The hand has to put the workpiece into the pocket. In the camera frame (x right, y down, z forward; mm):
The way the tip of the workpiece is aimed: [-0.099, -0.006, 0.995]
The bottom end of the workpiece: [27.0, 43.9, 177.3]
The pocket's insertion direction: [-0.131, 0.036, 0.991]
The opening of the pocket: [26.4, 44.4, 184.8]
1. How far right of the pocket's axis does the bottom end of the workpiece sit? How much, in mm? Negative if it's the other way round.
-0.3

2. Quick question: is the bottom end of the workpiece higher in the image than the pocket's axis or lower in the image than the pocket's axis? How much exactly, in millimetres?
higher, 0.2 mm

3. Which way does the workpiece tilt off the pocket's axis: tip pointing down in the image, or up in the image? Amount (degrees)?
up, 2°

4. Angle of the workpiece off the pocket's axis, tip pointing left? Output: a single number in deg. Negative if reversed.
-2
